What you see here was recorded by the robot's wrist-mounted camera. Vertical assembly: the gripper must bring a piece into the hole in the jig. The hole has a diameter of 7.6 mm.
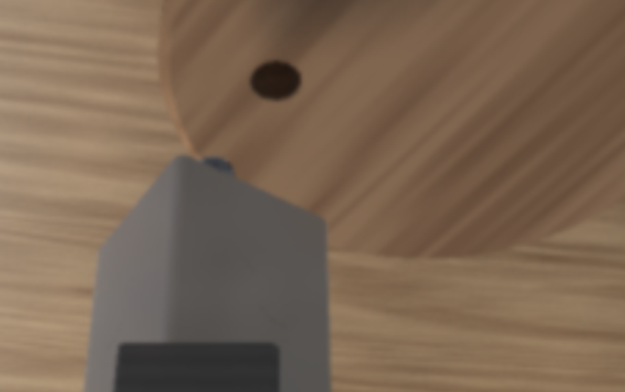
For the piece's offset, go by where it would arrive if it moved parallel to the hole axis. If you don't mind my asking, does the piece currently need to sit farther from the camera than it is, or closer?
closer
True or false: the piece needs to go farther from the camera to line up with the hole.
False
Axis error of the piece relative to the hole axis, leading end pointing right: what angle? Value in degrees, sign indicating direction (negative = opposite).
-0.3
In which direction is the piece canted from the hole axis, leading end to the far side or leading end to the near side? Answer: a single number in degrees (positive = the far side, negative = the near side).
+2.2
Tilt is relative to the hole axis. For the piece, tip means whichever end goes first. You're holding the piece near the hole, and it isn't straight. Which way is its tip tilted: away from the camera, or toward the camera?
away
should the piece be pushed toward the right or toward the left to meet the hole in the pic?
toward the right
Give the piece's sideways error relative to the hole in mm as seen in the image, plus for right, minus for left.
-8.9 mm
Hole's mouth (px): (276, 81)
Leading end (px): (213, 170)
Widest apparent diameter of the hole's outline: 51 px
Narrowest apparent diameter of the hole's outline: 38 px
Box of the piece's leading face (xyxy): [193, 155, 233, 184]
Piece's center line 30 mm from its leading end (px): (206, 331)
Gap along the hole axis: 13.4 mm
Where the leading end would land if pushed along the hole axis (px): (216, 107)
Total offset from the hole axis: 10.6 mm
